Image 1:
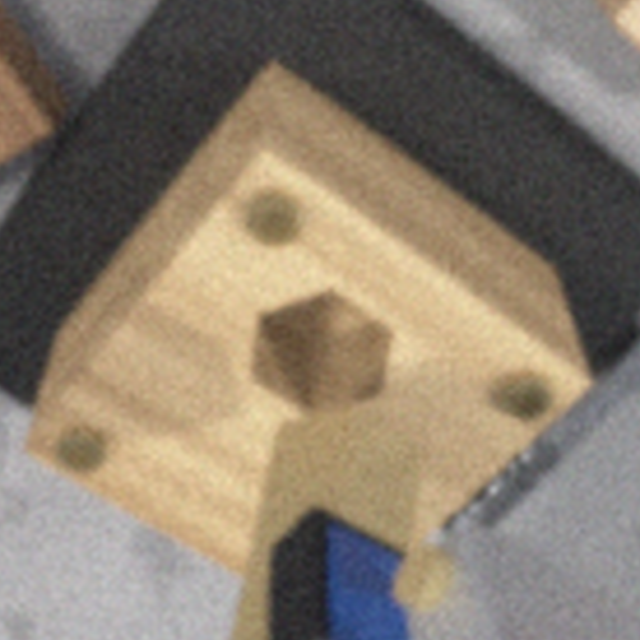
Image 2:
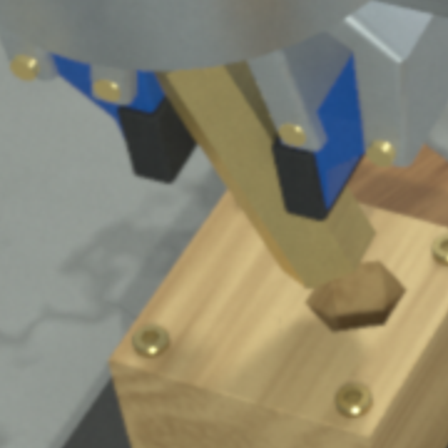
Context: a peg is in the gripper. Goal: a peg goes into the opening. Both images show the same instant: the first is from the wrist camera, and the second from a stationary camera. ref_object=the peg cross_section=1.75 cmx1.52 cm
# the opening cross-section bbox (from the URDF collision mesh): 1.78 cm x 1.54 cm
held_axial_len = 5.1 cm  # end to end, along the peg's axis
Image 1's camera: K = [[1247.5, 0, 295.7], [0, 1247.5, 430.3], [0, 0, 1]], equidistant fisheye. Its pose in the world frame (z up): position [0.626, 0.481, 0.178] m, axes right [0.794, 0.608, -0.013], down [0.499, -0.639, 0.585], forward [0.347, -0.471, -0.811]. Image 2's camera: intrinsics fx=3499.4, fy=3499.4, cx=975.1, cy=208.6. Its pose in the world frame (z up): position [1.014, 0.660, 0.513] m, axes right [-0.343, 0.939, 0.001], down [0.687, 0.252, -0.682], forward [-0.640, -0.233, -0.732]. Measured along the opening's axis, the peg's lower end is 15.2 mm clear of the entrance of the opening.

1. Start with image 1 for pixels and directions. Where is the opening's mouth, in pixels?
(321, 355)

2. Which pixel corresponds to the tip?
(346, 458)

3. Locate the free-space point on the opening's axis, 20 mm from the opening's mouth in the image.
(321, 463)

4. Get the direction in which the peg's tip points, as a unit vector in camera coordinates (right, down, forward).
[0.16, -0.79, 0.60]

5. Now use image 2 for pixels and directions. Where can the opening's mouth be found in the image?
(355, 296)

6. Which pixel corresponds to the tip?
(329, 251)

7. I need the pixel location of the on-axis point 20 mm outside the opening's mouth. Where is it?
(340, 217)

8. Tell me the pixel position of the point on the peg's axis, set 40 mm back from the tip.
(221, 84)

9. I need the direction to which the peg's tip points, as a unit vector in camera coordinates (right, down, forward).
[0.32, 0.69, 0.65]

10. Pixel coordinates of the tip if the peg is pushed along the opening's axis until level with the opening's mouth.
(341, 311)

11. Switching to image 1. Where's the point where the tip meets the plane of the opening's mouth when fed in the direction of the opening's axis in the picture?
(344, 378)

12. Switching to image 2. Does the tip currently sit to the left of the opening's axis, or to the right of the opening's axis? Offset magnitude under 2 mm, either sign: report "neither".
Left

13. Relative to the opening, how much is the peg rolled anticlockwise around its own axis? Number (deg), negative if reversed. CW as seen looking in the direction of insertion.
2

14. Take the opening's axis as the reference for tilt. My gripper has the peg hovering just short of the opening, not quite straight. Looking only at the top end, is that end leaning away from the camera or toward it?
Away from the camera.

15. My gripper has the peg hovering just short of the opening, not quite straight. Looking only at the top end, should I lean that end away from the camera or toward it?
Toward the camera.

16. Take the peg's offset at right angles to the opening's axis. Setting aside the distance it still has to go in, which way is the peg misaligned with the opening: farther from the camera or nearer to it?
Nearer

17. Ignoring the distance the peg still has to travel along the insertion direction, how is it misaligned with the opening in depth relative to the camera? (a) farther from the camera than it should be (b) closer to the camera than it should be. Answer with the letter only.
b

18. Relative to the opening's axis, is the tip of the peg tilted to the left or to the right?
Right

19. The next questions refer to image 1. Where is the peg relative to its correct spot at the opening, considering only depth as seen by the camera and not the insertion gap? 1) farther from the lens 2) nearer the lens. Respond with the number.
1

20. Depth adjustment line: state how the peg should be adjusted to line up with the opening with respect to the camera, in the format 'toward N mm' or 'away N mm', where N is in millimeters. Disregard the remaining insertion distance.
toward 3 mm
